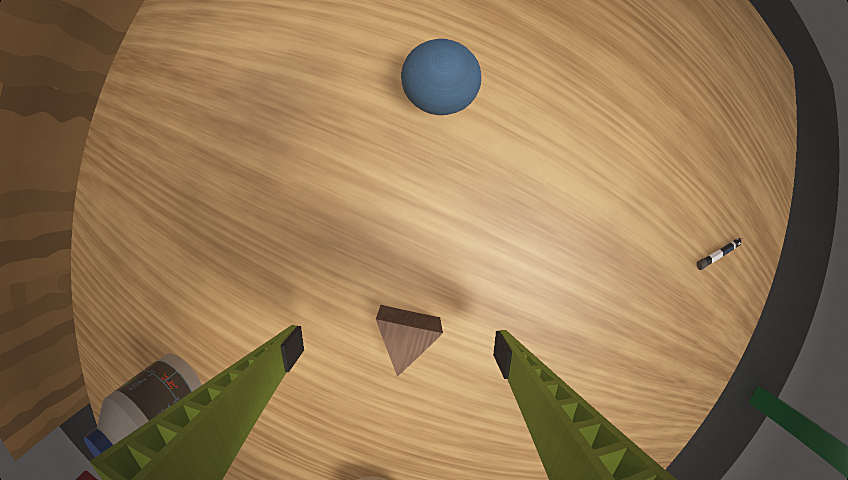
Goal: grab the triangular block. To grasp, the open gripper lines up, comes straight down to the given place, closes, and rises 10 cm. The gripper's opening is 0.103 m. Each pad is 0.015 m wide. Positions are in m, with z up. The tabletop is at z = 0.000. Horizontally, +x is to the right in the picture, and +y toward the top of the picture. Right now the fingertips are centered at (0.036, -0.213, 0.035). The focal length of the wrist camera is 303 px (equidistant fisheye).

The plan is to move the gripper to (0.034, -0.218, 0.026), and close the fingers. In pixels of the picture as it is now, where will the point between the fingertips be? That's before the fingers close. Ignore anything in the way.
(393, 345)

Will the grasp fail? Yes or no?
Yes

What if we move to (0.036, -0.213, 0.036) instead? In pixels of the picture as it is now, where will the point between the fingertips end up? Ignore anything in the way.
(396, 344)

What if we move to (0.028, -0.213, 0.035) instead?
(381, 343)

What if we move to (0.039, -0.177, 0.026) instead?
(402, 273)

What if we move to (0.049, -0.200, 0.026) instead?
(421, 316)

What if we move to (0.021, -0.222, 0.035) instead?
(369, 358)
